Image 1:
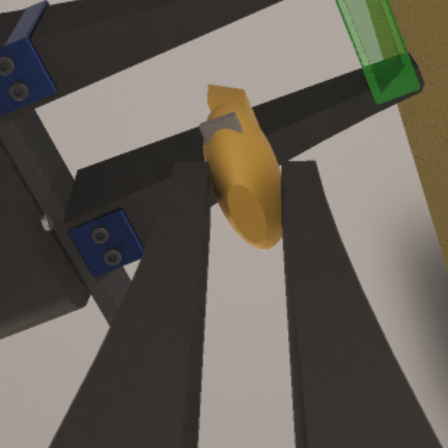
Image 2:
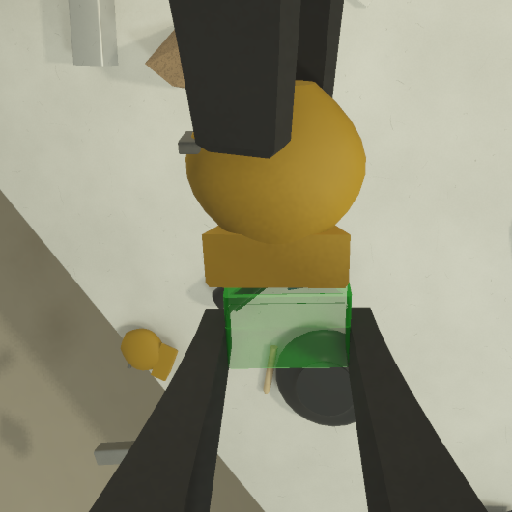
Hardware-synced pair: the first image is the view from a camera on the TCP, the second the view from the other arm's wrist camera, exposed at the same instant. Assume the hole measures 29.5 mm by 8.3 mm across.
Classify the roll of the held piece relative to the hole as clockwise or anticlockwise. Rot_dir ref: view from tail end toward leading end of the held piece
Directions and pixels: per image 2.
clockwise
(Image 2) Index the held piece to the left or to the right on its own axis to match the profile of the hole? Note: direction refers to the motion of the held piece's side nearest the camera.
right
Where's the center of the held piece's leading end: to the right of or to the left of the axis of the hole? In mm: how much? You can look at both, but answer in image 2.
2.2 mm left
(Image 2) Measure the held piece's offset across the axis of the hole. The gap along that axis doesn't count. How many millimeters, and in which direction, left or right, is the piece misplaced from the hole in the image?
2.2 mm, left
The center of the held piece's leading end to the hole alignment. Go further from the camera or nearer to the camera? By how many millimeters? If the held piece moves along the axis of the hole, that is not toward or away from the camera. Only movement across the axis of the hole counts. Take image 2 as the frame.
37.1 mm further
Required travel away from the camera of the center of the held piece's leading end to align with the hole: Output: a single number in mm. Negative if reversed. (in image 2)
37.1
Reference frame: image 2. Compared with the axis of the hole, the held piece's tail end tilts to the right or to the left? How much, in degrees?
0°
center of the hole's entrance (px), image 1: [377, 41]
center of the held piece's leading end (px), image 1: [243, 126]
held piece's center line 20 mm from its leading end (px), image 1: [245, 167]
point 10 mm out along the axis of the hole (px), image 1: [383, 56]
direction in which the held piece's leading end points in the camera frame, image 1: [-0.03, -0.37, 0.93]
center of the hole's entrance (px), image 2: [287, 284]
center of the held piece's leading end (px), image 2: [277, 279]
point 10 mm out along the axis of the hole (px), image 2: [286, 252]
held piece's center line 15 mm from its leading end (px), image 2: [276, 209]
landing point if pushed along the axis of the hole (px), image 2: [279, 372]
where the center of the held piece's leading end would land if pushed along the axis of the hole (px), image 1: [243, 86]
